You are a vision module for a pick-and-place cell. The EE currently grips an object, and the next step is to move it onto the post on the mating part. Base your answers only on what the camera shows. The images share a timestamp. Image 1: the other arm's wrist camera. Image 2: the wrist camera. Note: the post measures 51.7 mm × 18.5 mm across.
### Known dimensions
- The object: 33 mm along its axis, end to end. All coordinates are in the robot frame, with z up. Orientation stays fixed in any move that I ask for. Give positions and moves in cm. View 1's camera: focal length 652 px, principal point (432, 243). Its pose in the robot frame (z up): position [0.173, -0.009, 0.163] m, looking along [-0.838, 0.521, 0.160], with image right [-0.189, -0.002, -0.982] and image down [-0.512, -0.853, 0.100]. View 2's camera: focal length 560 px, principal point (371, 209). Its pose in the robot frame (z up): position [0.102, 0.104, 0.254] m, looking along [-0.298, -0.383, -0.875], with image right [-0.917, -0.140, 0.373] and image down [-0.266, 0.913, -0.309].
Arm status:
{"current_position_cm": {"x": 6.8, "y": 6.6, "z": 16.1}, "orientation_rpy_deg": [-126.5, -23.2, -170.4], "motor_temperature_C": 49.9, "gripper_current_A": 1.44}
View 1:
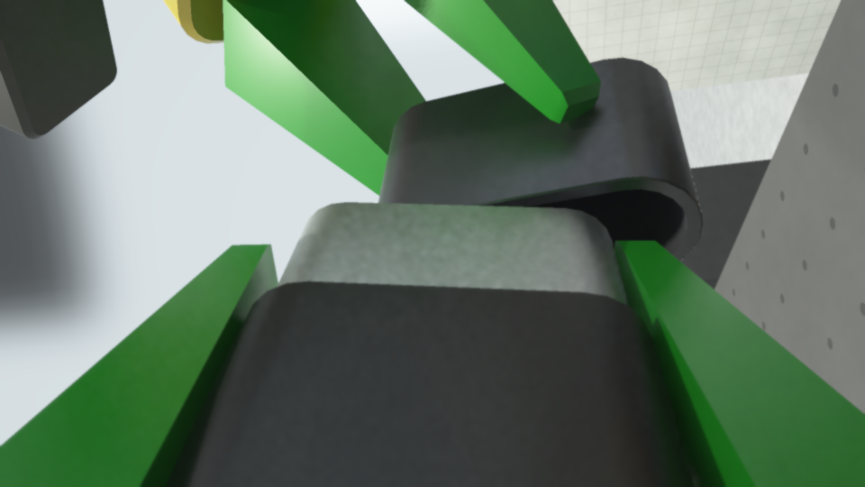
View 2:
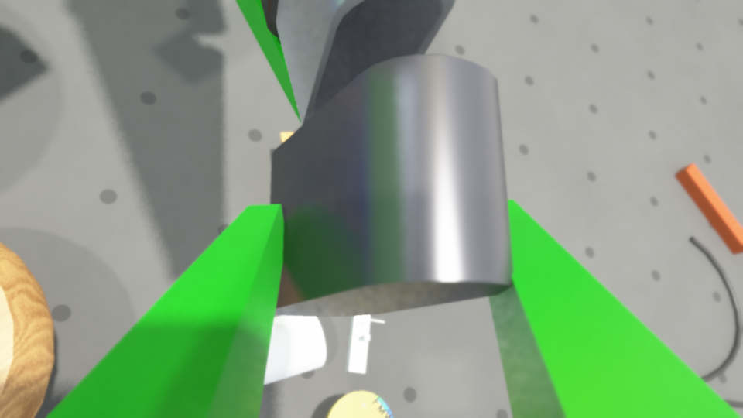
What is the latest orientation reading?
[-126.5, -23.2, -170.4]
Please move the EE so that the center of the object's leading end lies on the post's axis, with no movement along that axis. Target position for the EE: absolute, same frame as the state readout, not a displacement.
{"x": 7.2, "y": 6.8, "z": 17.3}
